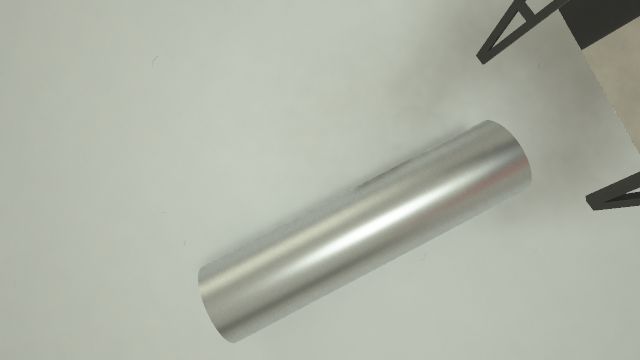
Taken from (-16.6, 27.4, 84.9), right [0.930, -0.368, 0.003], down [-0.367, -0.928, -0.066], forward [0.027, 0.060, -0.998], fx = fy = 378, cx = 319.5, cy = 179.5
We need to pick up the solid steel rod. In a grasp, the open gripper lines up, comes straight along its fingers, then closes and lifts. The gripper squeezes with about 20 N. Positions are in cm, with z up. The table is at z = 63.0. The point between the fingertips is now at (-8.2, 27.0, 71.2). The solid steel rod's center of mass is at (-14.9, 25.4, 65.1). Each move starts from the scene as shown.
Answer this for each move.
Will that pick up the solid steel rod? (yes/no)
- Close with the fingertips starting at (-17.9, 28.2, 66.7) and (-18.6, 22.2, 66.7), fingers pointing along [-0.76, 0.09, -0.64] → no
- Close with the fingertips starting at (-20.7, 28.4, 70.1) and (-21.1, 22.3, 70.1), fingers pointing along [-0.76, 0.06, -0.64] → no
